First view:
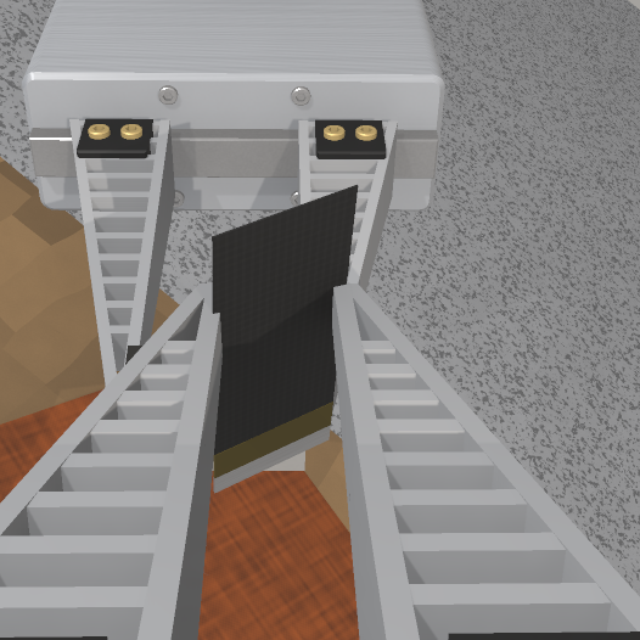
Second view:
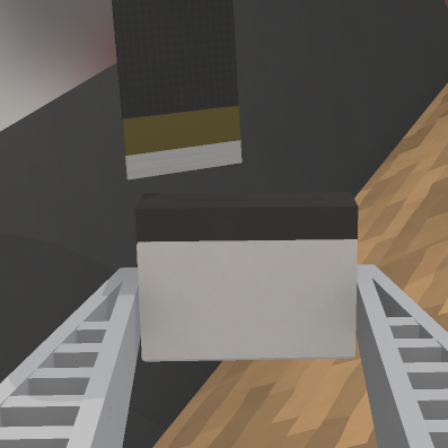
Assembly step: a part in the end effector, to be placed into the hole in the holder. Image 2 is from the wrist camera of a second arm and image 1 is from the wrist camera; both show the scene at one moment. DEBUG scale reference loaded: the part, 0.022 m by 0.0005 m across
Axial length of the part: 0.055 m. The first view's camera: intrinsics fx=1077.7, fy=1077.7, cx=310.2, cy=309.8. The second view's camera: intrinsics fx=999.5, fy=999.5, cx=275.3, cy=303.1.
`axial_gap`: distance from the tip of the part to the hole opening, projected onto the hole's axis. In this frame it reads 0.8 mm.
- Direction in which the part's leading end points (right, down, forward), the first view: [-0.06, 0.70, 0.71]

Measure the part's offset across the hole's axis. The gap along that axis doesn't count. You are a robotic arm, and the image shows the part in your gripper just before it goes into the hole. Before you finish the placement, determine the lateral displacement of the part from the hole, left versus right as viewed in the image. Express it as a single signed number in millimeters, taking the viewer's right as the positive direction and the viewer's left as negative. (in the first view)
+9.1 mm

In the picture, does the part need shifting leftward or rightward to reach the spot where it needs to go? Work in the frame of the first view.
It needs shifting leftward.

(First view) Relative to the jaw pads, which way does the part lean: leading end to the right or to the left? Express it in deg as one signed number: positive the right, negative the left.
-2
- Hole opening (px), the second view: (246, 199)
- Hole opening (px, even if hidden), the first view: (215, 368)

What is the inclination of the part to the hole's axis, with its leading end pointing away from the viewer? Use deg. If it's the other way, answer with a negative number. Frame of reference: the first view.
0

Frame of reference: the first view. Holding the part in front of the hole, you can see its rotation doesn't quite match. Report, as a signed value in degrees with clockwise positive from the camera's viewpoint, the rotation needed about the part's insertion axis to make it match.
+31 degrees

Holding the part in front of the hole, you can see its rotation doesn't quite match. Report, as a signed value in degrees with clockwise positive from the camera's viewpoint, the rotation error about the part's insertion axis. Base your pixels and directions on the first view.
-31 degrees
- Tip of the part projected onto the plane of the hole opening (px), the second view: (186, 175)
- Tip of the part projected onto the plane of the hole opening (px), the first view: (272, 467)

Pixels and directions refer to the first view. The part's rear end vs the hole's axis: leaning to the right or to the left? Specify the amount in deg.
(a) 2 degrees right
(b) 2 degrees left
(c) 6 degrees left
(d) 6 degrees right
a

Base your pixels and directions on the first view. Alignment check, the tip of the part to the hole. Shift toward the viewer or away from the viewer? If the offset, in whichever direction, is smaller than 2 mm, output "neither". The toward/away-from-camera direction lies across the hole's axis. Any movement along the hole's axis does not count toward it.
Away

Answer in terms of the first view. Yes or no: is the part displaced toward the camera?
Yes
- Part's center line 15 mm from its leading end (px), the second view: (180, 81)
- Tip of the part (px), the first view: (272, 464)
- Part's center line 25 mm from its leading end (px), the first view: (278, 364)
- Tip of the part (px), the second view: (186, 170)
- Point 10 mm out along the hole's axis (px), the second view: (245, 133)
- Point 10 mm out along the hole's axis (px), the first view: (213, 330)

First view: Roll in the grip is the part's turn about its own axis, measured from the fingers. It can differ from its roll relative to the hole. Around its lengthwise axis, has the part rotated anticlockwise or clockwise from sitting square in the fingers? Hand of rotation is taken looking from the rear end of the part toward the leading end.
Anticlockwise

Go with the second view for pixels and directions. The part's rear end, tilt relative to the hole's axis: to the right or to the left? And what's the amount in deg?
Left, 2 degrees
